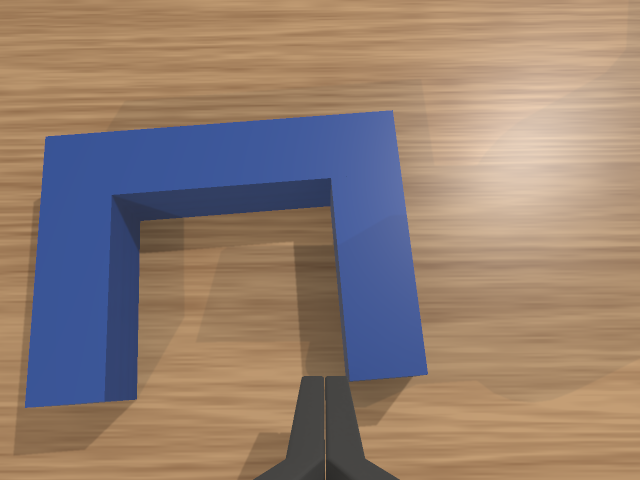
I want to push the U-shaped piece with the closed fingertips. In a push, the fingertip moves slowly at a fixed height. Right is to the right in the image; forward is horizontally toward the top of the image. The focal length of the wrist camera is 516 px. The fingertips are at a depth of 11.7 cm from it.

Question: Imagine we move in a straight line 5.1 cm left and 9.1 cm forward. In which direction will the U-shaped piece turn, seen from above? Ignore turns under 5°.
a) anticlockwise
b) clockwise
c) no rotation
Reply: c

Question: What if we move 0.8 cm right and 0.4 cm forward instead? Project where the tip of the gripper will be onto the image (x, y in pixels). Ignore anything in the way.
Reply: [359, 399]
